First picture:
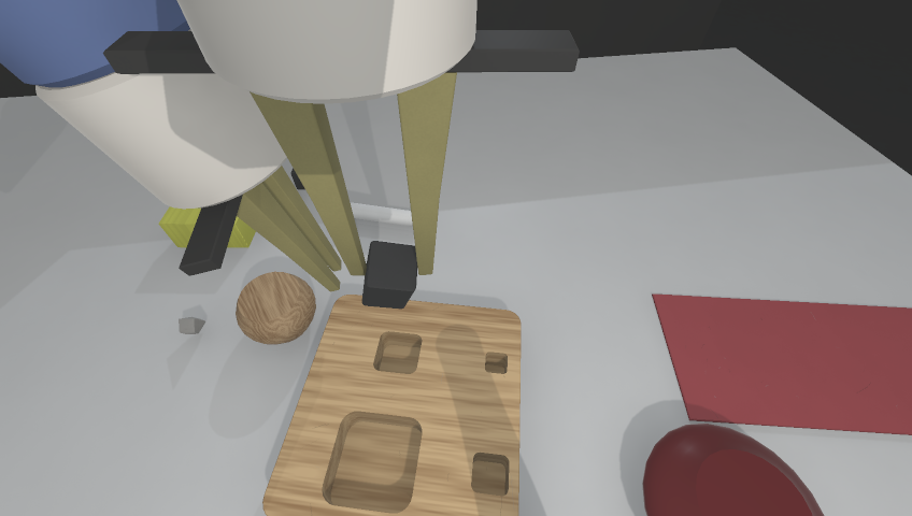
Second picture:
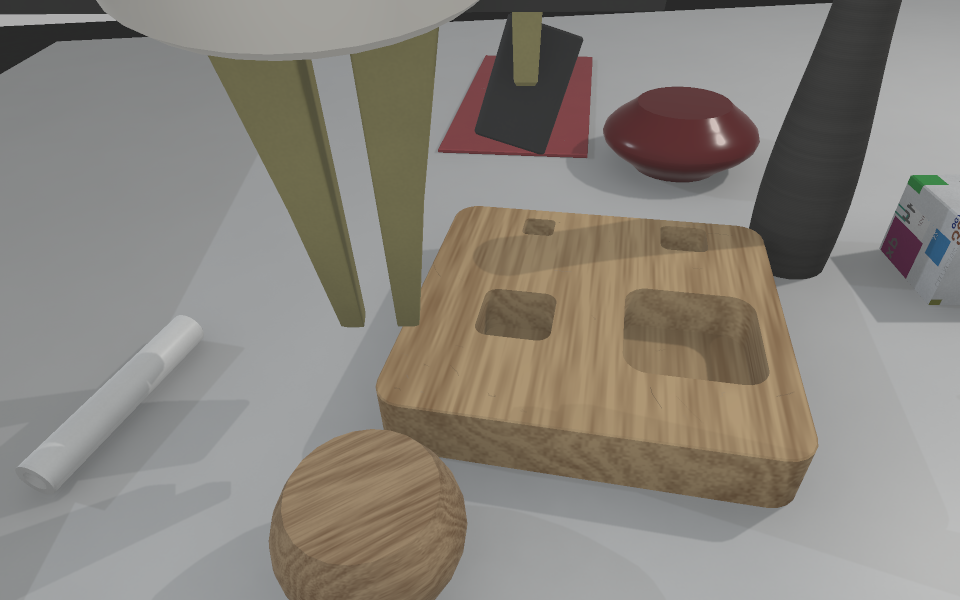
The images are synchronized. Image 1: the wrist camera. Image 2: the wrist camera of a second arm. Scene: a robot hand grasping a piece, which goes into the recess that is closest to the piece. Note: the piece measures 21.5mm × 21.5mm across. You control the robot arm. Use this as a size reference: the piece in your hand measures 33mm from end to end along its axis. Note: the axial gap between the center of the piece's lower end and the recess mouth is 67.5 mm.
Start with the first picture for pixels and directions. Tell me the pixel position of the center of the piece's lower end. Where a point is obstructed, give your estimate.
(385, 287)

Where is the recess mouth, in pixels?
(398, 351)

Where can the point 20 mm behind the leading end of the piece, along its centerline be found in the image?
(389, 274)

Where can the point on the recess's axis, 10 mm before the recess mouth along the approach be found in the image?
(396, 344)

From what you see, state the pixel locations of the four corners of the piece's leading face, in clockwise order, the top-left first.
(367, 266), (406, 270), (403, 308), (362, 304)

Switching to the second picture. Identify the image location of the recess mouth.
(516, 313)

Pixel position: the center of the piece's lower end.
(508, 139)

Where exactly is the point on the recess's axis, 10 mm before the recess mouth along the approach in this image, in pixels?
(516, 291)

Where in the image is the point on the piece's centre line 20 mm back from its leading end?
(530, 72)

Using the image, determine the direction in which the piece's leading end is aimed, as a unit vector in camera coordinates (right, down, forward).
[-0.29, 0.87, 0.39]

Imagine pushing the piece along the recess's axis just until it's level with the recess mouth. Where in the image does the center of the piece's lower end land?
(509, 312)

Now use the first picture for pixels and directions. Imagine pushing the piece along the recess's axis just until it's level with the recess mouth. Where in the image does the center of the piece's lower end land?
(399, 348)

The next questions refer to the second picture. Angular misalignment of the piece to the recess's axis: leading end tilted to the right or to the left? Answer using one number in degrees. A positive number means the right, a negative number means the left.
-18

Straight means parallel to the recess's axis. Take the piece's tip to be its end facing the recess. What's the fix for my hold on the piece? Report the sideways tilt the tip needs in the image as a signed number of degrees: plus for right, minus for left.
18°

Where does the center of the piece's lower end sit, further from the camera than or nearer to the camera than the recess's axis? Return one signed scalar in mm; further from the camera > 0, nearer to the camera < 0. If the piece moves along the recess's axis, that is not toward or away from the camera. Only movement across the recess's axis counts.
1

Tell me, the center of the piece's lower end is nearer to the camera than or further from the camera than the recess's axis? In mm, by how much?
further, 1 mm

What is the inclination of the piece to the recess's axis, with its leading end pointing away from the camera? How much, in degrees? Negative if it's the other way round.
-15

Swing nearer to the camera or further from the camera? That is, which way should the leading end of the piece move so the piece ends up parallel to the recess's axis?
further

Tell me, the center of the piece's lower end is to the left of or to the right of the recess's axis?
left

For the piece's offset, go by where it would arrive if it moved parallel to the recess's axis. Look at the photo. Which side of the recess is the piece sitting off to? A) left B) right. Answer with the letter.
A

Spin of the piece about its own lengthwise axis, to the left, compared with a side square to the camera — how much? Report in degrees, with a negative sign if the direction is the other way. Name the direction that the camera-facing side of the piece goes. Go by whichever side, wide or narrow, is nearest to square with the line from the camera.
-3

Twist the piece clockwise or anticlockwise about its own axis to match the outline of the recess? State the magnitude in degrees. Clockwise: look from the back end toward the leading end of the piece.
clockwise, 8 degrees

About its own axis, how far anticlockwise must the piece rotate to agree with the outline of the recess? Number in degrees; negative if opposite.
-8
